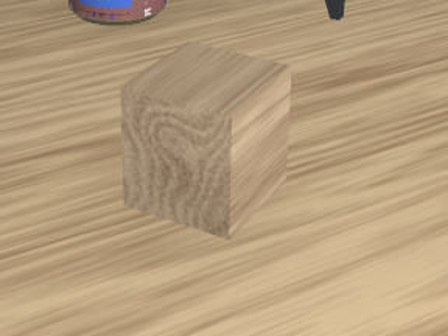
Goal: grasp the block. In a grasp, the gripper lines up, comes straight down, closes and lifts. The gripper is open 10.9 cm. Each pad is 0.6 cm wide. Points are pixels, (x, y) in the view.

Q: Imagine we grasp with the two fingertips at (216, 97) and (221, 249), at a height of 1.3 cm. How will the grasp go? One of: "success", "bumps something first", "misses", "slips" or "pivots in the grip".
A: success
